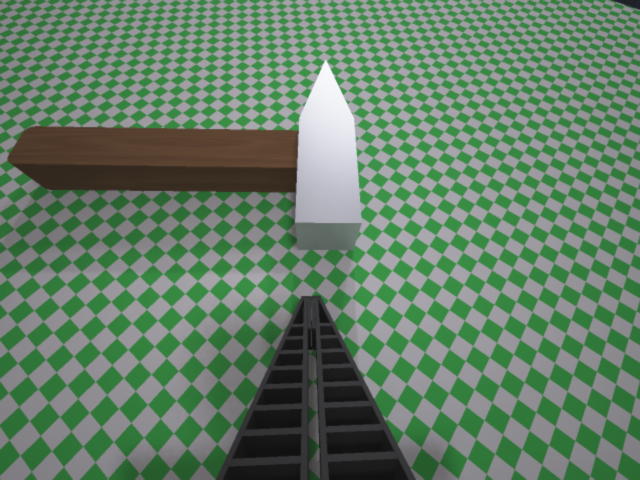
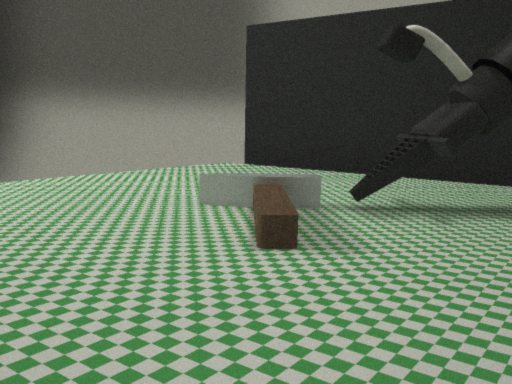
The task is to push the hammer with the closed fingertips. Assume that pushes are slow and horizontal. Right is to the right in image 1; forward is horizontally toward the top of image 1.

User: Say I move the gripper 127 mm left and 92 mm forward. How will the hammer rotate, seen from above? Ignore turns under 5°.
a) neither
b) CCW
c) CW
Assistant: c
